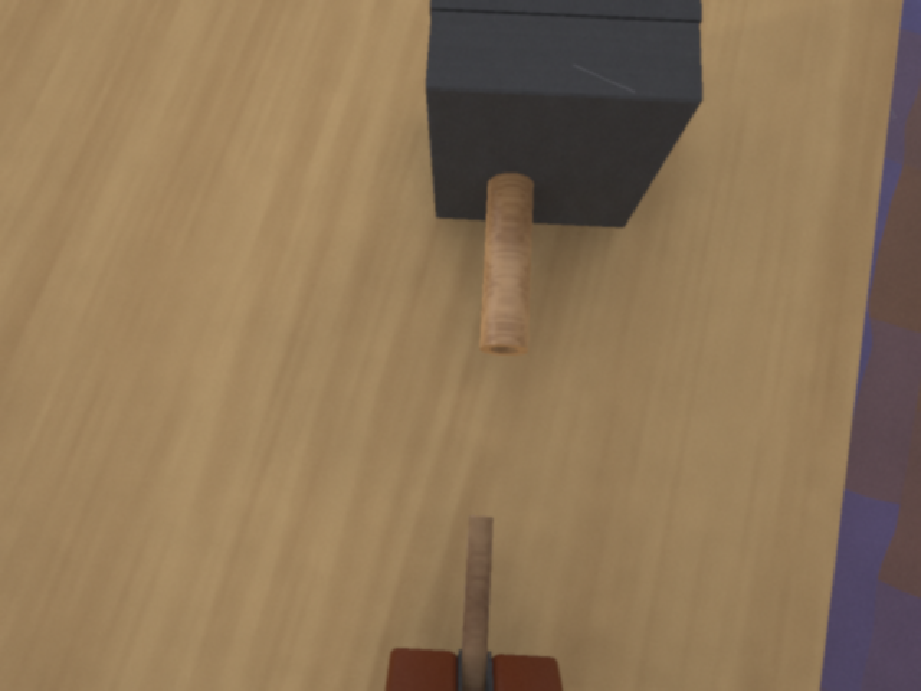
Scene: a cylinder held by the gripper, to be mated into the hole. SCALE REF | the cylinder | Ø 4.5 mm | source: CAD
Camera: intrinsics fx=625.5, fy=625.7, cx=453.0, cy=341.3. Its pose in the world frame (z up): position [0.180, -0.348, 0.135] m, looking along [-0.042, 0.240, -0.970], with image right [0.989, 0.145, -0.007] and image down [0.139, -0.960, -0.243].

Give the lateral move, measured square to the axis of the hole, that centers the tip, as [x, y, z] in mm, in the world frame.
[2.8, 0.2, 1.3]
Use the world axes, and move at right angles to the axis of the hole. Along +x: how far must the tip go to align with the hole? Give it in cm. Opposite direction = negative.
0.28
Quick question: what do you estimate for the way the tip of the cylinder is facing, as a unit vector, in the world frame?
[-0.09, 1.00, 0.00]
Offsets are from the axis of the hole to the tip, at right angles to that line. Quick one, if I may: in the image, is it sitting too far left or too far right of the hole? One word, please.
left
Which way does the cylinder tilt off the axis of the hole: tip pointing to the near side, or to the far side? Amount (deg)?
0.0°
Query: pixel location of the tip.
(481, 516)
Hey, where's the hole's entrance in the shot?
(503, 350)
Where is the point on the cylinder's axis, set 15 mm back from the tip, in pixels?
(476, 604)
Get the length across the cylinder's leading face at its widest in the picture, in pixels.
25 px
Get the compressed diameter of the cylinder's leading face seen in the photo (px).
1 px
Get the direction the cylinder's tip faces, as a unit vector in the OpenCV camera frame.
[0.06, -0.97, 0.24]
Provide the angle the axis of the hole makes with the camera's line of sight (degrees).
76.5°
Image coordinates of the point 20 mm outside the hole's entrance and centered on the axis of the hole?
(499, 455)
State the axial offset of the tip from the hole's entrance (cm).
3.10 cm
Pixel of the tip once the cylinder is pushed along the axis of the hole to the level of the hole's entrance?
(489, 350)
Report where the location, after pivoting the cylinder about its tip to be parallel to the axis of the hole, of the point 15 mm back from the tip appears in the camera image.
(476, 604)
